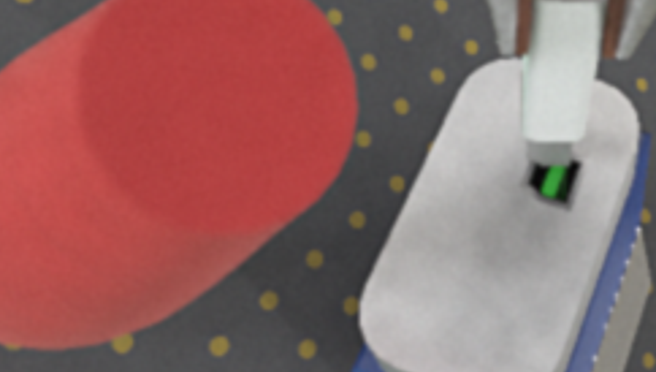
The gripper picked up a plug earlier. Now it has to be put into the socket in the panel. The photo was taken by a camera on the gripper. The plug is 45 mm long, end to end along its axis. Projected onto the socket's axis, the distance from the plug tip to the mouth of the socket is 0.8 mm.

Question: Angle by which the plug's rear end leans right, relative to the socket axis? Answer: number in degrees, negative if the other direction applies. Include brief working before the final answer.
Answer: Tip at [547, 146]
30 mm back along its center line: [561, 34]
If it were straight, that would be at [542, 48]
The difference has a component of 20.1 px right
At about 6.82 px/mm, that's 20.1 / 6.82 = 2.9 mm
Its rear end leans asin(2.9 / 30) = 6° that way, so its tip points left
Answer: 6
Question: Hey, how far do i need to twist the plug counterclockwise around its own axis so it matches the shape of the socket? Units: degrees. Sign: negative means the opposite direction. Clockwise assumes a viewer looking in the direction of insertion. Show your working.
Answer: Across its tip, its midline runs from [525, 145] to [568, 146]
Matched to the socket, that would run from [527, 139] to [567, 153]
So it's rolled about 20° counterclockwise
Answer: -20
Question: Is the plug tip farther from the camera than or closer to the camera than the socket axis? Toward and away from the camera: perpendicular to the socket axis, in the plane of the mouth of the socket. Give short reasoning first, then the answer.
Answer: Tip at [547, 146], socket at [553, 176]
Gap along the axis ≈ 0.8 mm
Pushed straight in, it lands at [547, 148]
Its miss has a component of 28.2 px farther from the camera
Scale that way ≈ 5.28 px/mm
Offset = 28.2 / 5.28 = 5.3 mm
Answer: farther
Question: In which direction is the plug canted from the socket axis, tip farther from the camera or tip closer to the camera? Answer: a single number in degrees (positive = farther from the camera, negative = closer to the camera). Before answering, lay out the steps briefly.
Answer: Tip at [547, 146]
30 mm back along its center line: [561, 34]
If it were straight, that would be at [542, 48]
The difference has a component of 14.4 px farther from the camera
At about 5.65 px/mm, that's 14.4 / 5.65 = 2.5 mm
Its rear end leans asin(2.5 / 30) = 5° that way, so its tip points closer to the camera
Answer: -5
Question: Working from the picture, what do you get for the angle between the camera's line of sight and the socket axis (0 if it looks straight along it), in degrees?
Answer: 26
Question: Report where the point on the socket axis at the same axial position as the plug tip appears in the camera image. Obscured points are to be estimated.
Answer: [553, 174]
